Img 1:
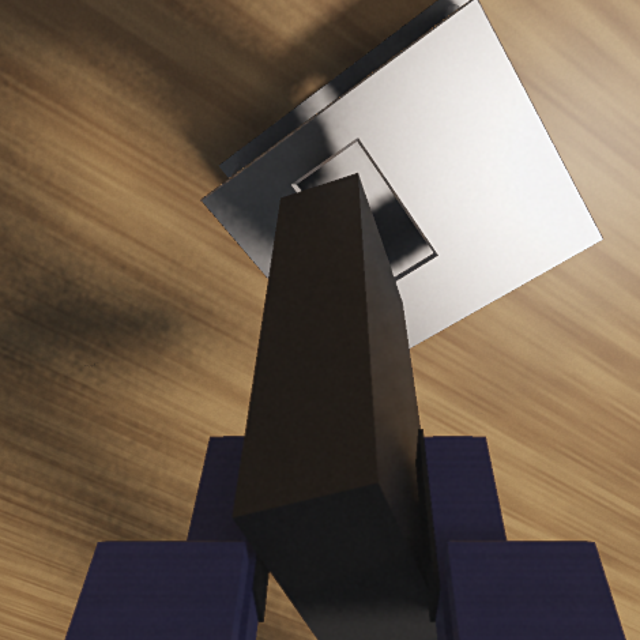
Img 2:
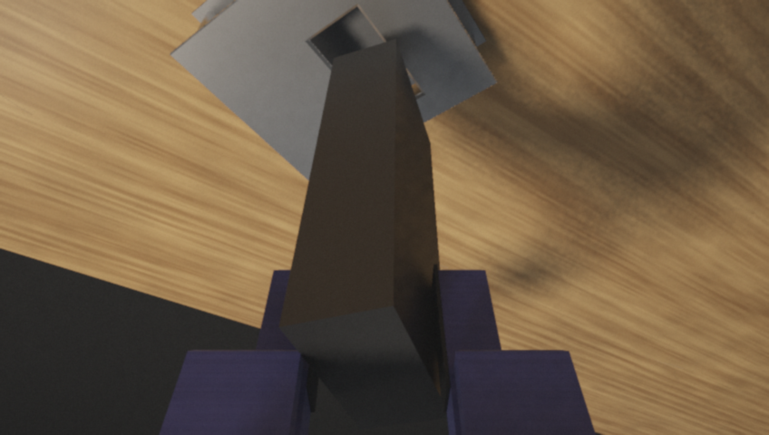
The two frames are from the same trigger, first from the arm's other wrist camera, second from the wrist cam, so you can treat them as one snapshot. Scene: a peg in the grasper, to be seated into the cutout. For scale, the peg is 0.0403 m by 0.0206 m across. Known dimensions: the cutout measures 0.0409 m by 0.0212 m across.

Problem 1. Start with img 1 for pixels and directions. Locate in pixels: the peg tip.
[345, 253]

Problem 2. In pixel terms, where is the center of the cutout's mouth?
[367, 221]

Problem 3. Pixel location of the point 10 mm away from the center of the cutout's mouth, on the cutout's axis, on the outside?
[367, 234]

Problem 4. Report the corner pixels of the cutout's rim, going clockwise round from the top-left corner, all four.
[296, 185], [357, 142], [434, 254], [376, 290]

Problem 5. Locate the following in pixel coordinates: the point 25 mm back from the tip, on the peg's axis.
[346, 304]

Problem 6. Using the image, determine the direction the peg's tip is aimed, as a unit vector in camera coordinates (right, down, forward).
[-0.02, -0.62, 0.78]

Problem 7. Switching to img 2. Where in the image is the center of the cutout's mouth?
[367, 68]

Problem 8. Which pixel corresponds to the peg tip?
[385, 103]

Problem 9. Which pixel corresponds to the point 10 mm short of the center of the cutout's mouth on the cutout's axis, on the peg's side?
[367, 83]

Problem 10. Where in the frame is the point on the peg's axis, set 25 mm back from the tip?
[383, 146]

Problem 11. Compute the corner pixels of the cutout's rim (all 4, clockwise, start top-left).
[308, 41], [357, 7], [422, 93], [376, 120]

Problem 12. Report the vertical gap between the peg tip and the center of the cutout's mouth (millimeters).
22

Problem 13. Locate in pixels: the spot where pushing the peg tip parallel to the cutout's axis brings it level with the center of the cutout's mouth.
[384, 68]

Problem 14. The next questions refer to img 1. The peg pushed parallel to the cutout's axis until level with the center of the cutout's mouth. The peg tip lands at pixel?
[346, 221]

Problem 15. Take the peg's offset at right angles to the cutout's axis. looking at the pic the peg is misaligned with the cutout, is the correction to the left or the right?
to the right

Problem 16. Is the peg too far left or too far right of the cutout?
left

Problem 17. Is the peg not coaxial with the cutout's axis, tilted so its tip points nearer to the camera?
yes

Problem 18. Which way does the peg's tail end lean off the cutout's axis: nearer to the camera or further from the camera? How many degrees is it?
4.0° further

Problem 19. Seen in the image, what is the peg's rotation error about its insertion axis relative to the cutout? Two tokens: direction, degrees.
clockwise 16.4

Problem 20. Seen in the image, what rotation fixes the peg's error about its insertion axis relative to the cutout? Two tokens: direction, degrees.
anticlockwise 16.4

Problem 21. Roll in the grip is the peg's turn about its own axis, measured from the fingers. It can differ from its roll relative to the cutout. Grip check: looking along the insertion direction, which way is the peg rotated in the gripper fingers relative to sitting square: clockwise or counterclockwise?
Counterclockwise

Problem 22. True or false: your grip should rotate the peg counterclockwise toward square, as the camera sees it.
False

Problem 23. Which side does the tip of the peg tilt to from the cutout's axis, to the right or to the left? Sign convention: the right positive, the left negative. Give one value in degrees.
-1.4
